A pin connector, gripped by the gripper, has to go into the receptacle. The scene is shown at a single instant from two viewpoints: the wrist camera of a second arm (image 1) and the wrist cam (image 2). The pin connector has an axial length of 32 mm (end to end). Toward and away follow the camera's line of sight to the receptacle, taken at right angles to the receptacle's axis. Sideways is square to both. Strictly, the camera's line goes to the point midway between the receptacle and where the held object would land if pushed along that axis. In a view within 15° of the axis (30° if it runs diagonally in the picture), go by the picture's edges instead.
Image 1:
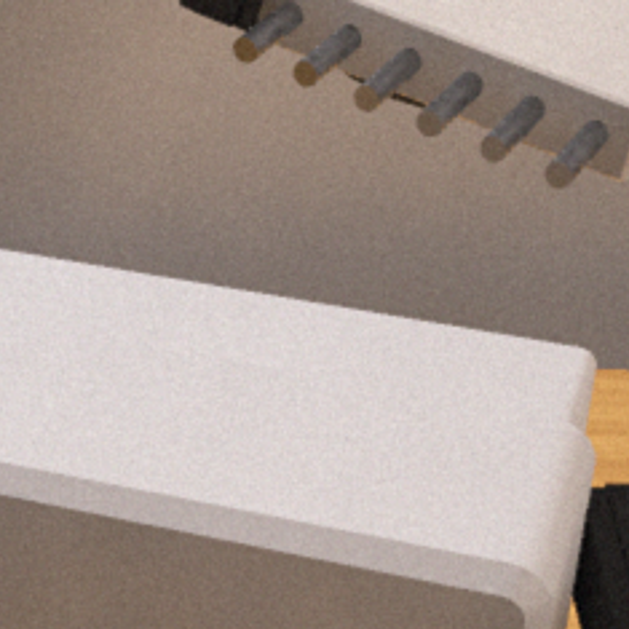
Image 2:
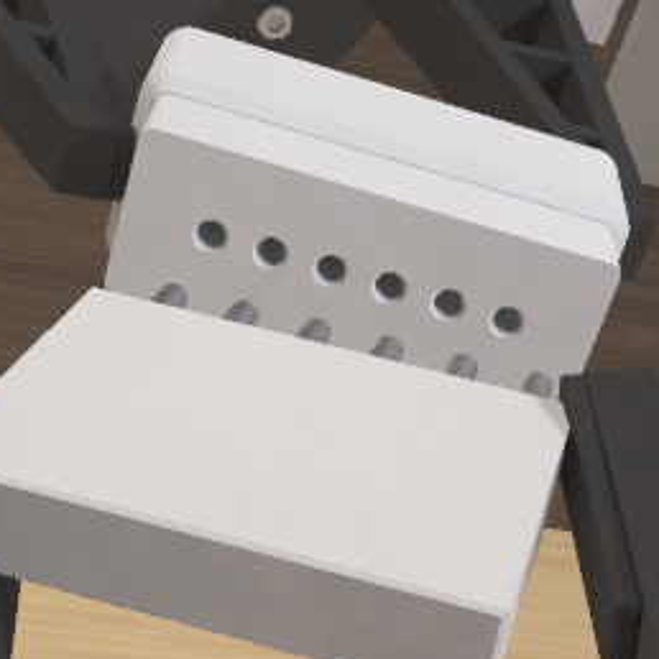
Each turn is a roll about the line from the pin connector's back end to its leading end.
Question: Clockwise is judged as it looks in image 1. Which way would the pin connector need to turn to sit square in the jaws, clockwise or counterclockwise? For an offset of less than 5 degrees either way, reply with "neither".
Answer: clockwise
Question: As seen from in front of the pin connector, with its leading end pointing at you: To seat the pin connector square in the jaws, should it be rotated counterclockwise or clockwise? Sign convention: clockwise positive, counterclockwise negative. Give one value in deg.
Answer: 10
